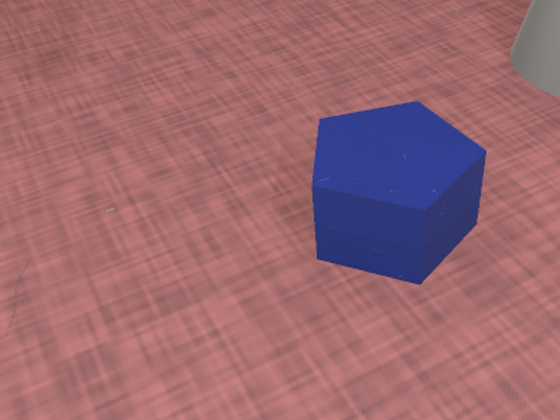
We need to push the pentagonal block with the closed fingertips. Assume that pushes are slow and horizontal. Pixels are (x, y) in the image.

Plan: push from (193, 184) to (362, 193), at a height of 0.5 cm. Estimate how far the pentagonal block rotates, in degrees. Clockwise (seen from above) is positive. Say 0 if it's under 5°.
33
